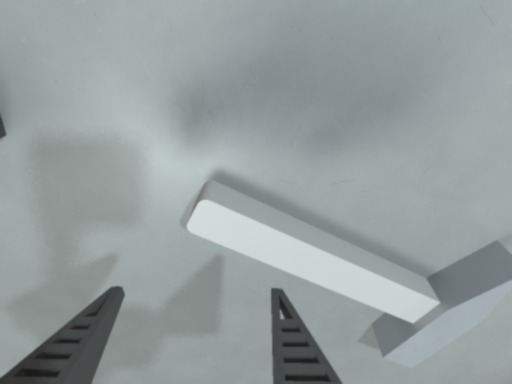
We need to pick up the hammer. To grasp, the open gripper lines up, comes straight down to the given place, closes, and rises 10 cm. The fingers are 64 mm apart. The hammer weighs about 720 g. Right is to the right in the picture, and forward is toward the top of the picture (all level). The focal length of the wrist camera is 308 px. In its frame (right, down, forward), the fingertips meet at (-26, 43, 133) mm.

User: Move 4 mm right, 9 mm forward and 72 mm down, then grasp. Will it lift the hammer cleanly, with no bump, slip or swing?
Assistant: No.

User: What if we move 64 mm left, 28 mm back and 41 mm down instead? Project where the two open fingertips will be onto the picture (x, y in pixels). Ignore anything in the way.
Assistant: (53, 265) and (159, 267)

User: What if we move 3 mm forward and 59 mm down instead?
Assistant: (160, 207) and (268, 208)
